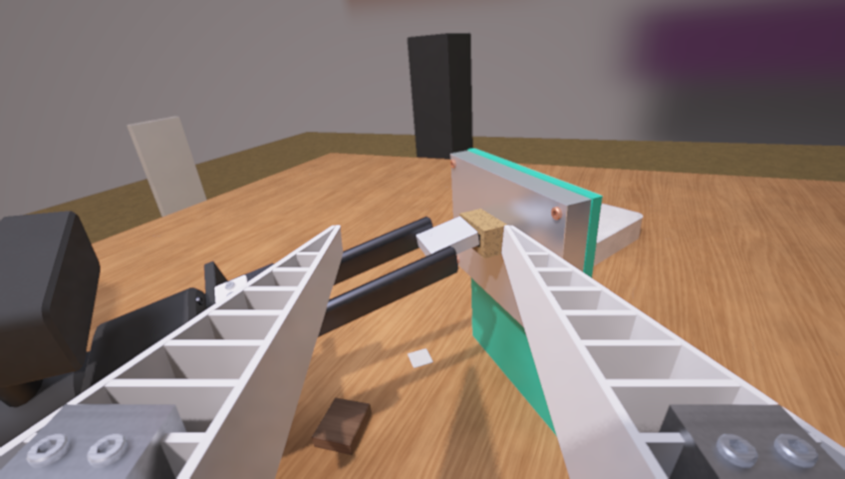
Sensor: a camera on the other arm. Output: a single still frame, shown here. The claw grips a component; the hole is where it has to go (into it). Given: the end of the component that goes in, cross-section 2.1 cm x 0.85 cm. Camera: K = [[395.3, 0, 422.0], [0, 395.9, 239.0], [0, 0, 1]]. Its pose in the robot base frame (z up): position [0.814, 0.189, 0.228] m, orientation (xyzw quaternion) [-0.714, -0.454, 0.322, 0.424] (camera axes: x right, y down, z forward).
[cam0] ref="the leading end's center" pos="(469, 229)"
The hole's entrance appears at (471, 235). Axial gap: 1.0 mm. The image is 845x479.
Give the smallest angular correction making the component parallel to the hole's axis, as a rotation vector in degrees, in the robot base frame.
[-11, 0, 1]
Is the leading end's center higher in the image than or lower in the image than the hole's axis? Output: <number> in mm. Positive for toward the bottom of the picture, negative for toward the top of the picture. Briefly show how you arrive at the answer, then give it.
Leading end at (469, 229), hole at (471, 235)
Gap along the axis ≈ 1.0 mm
Pushed straight in, it lands at (471, 229)
Its miss has a component of 5.6 px toward the top of the picture
Scale that way ≈ 1.7 px/mm
Offset = 5.6 / 1.7 = 3.3 mm
Answer: -3.3
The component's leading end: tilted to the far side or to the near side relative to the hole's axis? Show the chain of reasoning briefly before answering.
Leading end at (469, 229)
20 mm back along its center line: (439, 243)
If it were straight, that would be at (438, 237)
The difference has a component of 1.2 px to the far side
At about 0.61 px/mm, that's 1.2 / 0.61 = 2.0 mm
Its back end leans asin(2.0 / 20) = 6° that way, so its leading end points to the near side
Answer: Near side
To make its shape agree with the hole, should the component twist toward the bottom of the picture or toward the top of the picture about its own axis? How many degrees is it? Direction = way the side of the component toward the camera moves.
Up, 6°
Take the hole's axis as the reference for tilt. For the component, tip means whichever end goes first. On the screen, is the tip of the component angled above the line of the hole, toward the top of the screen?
Yes
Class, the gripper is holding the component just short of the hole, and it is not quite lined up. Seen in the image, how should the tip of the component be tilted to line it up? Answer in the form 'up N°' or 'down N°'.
down 9°
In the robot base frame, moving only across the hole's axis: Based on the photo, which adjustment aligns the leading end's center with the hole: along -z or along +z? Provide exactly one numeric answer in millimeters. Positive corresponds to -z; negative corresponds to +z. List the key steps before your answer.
Move toward the bottom of the picture ≈ 3.3 mm, along [0.47, 0.00, -0.88]
Move to the far side ≈ 1.5 mm, along [-0.88, 0.00, -0.47]
z: 3.3 × -0.88 + 1.5 × -0.47 = -3.6 mm
Answer: +3.6
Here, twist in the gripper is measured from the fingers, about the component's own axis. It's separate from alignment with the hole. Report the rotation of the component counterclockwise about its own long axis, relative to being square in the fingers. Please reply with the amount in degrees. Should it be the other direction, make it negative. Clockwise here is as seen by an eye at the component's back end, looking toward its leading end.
+8
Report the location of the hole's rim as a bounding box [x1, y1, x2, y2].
[462, 222, 480, 249]
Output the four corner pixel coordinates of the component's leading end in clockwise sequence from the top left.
(460, 216), (477, 232), (479, 244), (462, 227)
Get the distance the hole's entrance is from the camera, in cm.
23.6 cm
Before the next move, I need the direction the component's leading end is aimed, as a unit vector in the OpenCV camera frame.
[0.90, -0.39, 0.22]
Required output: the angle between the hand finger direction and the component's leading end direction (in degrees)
0°
